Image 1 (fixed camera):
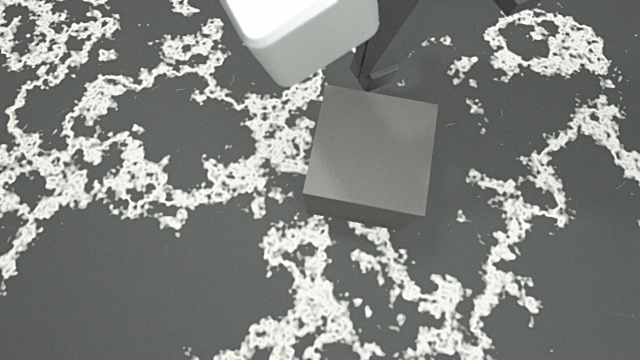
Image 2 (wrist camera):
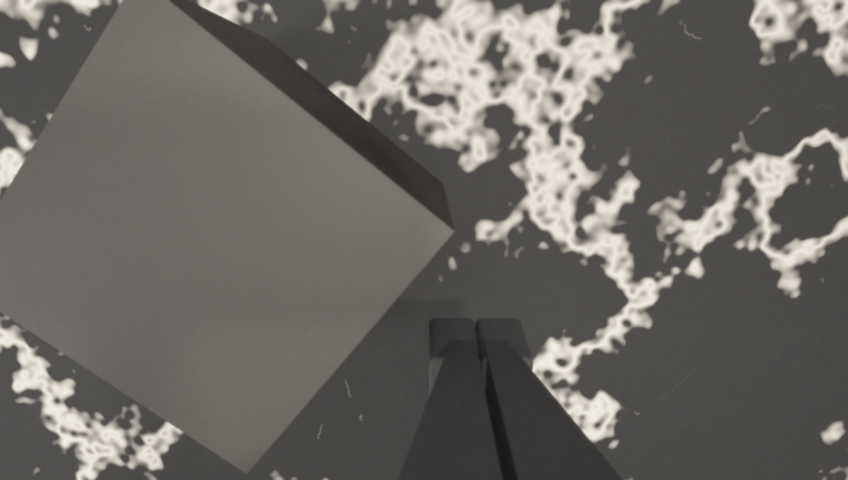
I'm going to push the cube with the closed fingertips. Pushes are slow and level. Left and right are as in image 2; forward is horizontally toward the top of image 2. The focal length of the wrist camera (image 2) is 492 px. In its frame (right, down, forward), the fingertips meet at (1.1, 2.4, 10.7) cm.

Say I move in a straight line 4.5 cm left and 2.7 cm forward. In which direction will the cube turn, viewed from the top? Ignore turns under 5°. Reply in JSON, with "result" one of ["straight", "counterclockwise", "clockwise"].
{"result": "straight"}

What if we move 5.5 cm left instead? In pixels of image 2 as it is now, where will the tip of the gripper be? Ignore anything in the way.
(221, 352)

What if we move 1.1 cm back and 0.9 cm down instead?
(468, 375)
